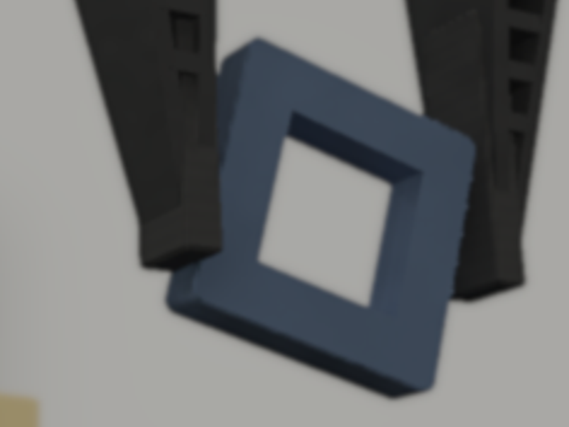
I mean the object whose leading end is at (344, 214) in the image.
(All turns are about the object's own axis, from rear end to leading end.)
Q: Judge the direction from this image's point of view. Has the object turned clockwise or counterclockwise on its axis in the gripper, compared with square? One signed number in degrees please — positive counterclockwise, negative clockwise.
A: -16
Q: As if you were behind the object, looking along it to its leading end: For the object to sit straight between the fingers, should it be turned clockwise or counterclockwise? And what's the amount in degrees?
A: Clockwise, 16 deg
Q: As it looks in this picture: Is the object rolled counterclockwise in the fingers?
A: No
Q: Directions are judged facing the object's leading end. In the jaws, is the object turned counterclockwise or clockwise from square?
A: Clockwise
